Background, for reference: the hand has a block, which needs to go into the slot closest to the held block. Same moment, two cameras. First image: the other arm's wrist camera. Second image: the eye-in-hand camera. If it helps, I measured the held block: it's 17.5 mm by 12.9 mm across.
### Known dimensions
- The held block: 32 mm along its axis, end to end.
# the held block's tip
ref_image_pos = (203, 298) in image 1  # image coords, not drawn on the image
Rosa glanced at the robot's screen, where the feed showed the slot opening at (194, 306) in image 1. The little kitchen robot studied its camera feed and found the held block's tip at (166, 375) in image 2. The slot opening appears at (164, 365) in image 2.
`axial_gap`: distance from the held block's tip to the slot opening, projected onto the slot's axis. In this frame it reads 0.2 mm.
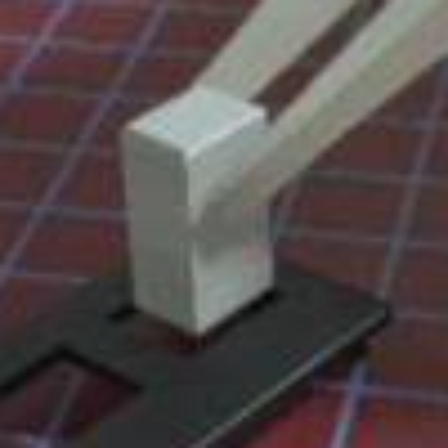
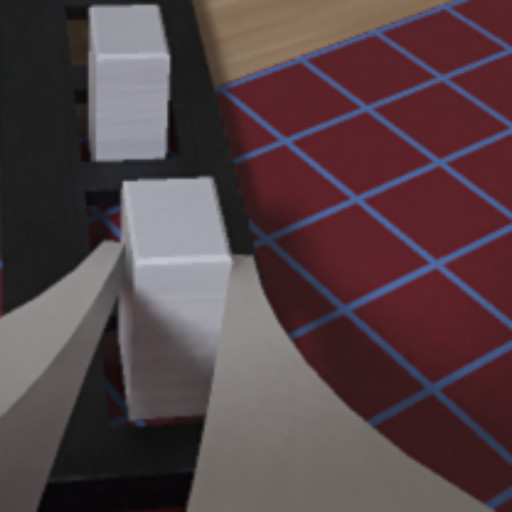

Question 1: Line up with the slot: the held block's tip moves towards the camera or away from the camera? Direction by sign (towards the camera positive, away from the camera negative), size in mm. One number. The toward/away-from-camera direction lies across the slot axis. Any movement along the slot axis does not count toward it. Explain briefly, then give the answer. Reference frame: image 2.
Image 2: tip at (166, 375), slot at (164, 365)
Image 1: tip at (203, 298), slot at (194, 306)
Let g be the gap along the axis, d the offset away from image 2's camera, and s the offset to the right in image 2
s ≈ 0.4 mm
In image 2 it looks -1.4 mm out along the axis: 0.69 g + 0.72 d = -1.4
In image 1 it looks 1.1 mm out along the axis: 0.83 g - 0.34 d + 0.44 s = 1.1
Solving: g = 0.2 mm, d = -2.2 mm
Answer: -2.2
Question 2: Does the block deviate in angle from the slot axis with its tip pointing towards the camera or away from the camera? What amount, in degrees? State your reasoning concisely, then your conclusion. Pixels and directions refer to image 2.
Tip at (166, 375)
30 mm back along its center line: (175, 224)
If it were straight, that would be at (174, 224)
The difference has a component of 0.6 px towards the camera
At about 4.73 px/mm, that's 0.6 / 4.73 = 0.1 mm
Its top leans asin(0.1 / 30) = 0° that way
Answer: 0°
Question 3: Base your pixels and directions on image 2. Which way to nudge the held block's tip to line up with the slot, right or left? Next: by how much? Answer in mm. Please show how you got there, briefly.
Tip at (166, 375), slot at (164, 365)
Gap along the axis ≈ 0.2 mm
Pushed straight in, it lands at (166, 376)
Its miss has a component of 2.7 px right
Scale that way ≈ 6.62 px/mm
Offset = 2.7 / 6.62 = 0.4 mm
Answer: left, 0.4 mm
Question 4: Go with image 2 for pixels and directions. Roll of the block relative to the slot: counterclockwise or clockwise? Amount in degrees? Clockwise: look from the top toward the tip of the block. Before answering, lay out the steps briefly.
Across its tip, its midline runs from (128, 378) to (204, 373)
Matched to the slot, that would run from (128, 378) to (204, 373)
So it's rolled about 0°
Answer: 0°
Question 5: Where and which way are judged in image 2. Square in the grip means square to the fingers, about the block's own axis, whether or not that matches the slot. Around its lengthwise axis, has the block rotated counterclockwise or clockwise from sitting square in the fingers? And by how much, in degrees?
counterclockwise, 13°
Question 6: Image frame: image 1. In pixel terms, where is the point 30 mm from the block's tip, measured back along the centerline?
(194, 126)
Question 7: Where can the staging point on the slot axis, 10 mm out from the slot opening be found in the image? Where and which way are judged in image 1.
(191, 251)
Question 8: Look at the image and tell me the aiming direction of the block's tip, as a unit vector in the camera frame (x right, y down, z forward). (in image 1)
[0.02, 0.76, 0.65]
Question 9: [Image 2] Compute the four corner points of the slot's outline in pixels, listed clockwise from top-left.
(97, 316), (213, 309), (236, 419), (109, 428)
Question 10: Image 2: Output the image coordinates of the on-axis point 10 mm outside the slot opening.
(166, 318)
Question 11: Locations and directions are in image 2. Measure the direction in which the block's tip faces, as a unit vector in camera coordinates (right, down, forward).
[-0.06, 0.78, 0.62]
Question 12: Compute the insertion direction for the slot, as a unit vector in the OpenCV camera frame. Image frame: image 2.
[-0.06, 0.79, 0.62]
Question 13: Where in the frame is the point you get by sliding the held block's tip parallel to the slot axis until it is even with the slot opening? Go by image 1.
(204, 299)
